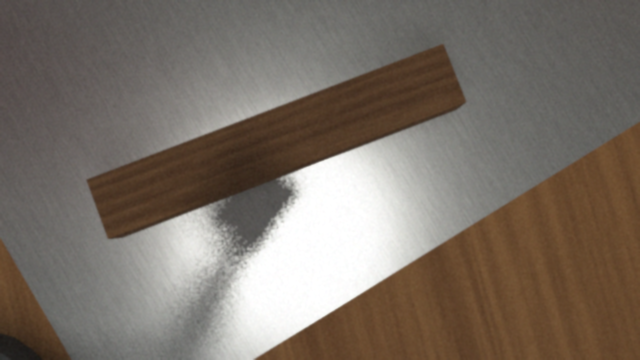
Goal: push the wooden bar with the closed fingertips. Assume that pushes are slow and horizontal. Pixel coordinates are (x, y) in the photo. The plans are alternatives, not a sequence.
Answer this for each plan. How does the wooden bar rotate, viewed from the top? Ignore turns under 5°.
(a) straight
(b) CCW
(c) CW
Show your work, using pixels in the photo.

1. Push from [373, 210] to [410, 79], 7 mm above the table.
Center of mass: [278, 143]
Looking along the push, its line passes 50 mm right of the center of mass.
Pushing on the right turns it counterclockwise.
Answer: b

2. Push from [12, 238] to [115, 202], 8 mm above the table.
Center of mass: [278, 143]
The line of the push goes through the center of mass.
That leaves almost no lever to turn it.
Answer: a
